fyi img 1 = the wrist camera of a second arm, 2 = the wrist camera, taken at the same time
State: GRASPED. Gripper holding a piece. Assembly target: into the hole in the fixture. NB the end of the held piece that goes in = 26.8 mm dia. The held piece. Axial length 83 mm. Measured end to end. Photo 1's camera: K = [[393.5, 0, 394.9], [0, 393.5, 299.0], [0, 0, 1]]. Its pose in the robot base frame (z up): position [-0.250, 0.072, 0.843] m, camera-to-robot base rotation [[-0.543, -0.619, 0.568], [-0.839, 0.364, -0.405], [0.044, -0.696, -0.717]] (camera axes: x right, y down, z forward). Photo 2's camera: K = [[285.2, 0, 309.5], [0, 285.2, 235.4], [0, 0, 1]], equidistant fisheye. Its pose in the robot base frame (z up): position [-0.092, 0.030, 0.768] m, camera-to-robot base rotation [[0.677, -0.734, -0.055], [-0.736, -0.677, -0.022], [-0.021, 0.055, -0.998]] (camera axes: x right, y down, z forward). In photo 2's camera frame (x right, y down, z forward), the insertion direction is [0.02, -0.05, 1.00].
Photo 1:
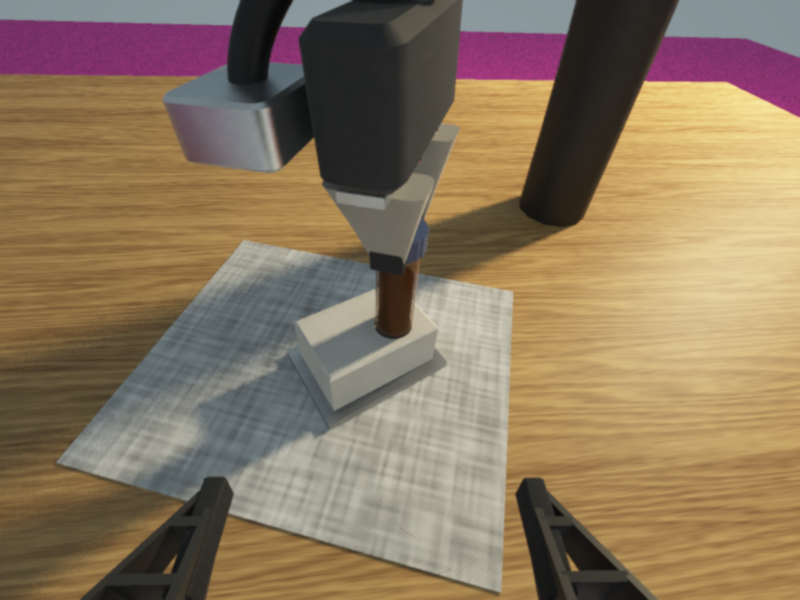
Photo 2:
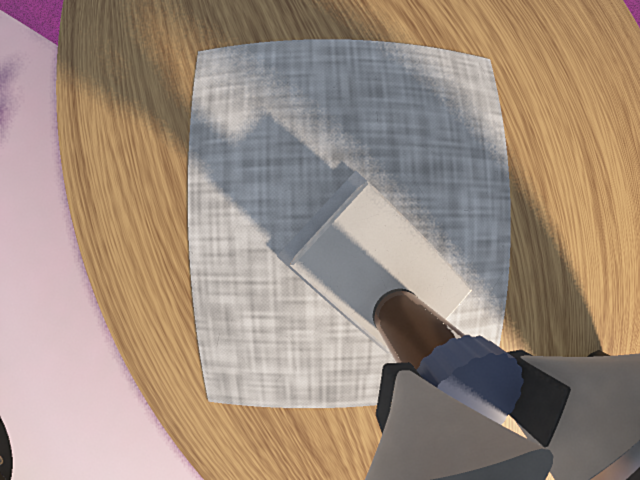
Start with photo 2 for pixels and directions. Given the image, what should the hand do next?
It's lined up and straight, so guide it straight in.
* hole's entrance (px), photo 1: [393, 324]
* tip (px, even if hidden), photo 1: [393, 322]
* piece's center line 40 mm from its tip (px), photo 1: [396, 282]
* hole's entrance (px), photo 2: [397, 313]
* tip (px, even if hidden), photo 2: [398, 314]
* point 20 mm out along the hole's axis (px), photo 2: [409, 326]
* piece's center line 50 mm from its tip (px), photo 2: [434, 356]
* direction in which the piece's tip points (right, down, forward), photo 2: [0.02, -0.05, 1.00]
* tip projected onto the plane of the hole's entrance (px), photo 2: [397, 314]
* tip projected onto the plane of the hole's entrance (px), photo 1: [393, 324]
